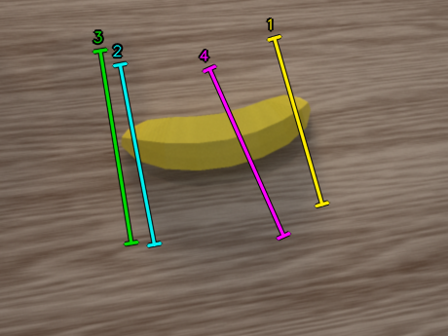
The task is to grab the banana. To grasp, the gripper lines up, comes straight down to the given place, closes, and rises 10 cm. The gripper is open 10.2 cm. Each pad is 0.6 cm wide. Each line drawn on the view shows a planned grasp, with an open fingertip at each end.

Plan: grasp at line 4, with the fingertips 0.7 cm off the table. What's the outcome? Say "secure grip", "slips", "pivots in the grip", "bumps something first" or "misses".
secure grip
